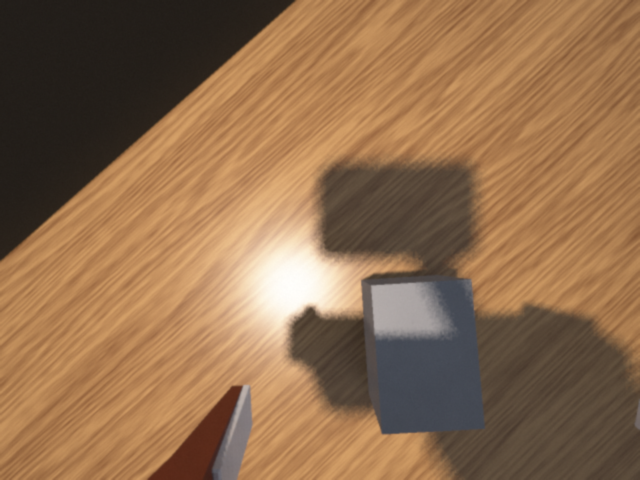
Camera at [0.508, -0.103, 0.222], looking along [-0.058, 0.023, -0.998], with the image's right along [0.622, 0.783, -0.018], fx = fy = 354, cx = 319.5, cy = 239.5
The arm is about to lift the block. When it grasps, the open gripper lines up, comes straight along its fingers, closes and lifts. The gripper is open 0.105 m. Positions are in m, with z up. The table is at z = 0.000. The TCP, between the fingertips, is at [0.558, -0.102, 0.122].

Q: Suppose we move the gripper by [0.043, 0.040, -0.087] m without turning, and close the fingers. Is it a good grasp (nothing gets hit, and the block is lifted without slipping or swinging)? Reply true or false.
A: false

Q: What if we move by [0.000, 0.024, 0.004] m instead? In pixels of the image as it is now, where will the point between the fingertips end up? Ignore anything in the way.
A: [518, 352]

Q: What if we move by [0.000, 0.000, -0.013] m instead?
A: [430, 389]

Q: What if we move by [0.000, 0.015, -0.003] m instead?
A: [478, 367]

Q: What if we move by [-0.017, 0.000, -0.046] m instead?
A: [378, 324]
